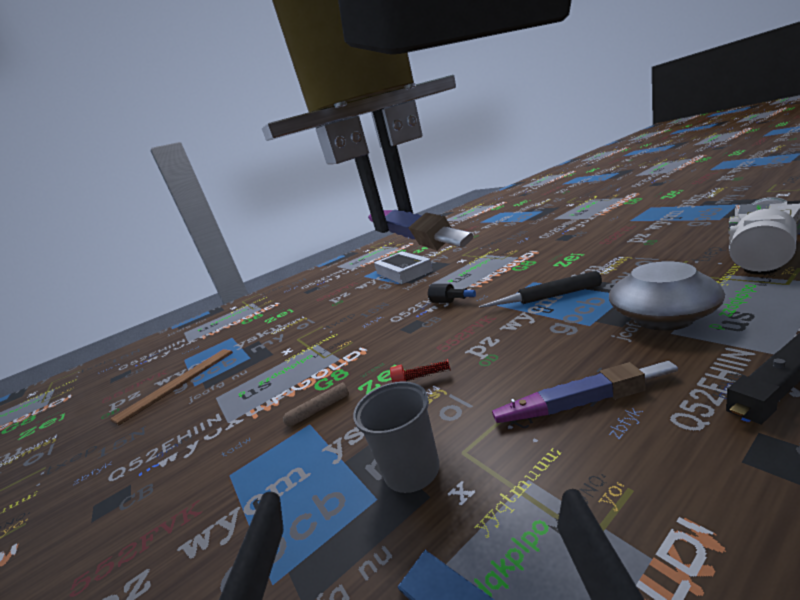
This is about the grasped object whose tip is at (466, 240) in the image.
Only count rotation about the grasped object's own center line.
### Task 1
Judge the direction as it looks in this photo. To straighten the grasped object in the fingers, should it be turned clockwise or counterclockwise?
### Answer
Clockwise
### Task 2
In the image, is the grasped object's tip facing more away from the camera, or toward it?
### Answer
Toward
